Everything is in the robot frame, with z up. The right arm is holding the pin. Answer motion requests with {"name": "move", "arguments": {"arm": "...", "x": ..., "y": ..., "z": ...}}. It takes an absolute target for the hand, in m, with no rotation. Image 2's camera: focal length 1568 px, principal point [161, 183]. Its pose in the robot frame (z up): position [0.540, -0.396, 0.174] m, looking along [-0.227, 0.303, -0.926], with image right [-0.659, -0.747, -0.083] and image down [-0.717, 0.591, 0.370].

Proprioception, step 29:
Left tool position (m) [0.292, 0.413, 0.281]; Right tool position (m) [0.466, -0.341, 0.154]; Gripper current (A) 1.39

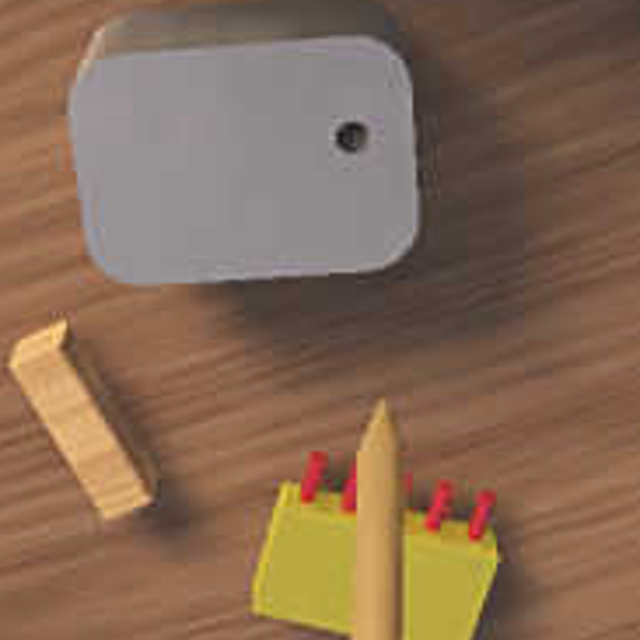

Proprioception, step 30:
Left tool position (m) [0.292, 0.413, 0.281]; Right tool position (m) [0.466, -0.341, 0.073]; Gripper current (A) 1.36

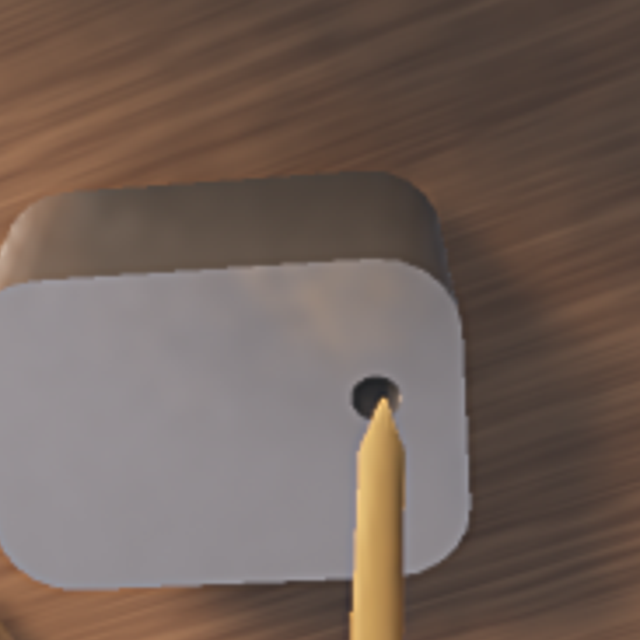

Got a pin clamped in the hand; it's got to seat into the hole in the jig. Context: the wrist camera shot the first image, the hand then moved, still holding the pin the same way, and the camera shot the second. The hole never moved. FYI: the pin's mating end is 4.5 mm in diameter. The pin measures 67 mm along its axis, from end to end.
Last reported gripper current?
1.36 A
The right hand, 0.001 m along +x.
{"name": "move", "arguments": {"arm": "right", "x": 0.467, "y": -0.341, "z": 0.073}}
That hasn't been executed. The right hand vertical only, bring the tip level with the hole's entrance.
{"name": "move", "arguments": {"arm": "right", "x": 0.466, "y": -0.341, "z": 0.065}}
